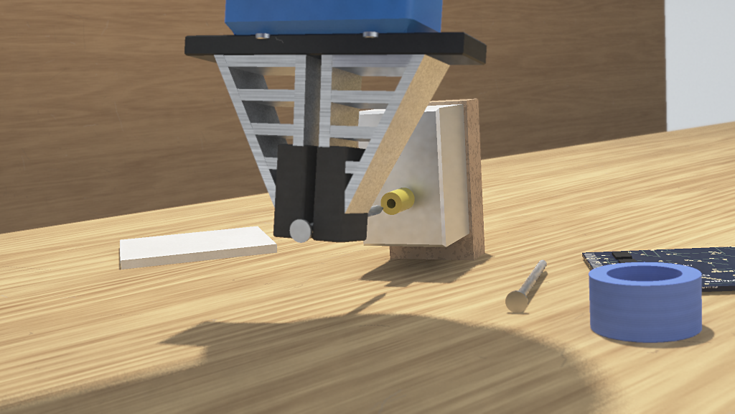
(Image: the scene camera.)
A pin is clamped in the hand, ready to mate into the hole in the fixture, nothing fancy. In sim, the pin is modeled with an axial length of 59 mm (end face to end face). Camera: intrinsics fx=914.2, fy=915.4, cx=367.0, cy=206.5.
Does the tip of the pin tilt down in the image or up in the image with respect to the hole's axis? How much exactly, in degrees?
2° down
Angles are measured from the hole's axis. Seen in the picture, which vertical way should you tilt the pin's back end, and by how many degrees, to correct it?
Down, 2°
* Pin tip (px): (382, 208)
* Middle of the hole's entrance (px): (391, 203)
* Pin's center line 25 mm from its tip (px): (351, 216)
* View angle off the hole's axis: 24°
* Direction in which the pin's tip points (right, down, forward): [0.41, -0.11, 0.91]
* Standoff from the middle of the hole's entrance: 9 mm
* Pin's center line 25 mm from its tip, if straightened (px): (352, 220)
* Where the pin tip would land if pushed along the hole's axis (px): (392, 204)
